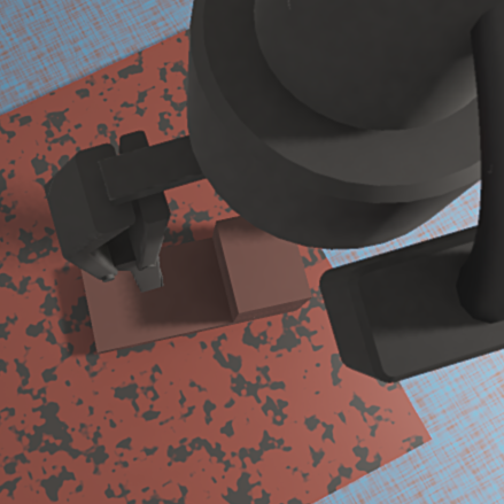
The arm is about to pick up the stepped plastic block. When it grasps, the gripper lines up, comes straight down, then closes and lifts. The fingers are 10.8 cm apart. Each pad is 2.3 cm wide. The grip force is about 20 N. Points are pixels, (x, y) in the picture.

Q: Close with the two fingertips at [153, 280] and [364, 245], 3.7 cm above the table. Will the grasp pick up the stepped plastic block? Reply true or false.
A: true
